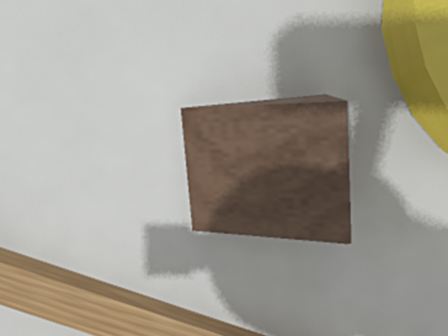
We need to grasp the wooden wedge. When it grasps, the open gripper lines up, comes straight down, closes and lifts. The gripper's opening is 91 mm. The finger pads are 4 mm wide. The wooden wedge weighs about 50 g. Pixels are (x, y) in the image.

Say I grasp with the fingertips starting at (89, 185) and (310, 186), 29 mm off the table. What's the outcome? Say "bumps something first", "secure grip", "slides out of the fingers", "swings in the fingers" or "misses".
bumps something first
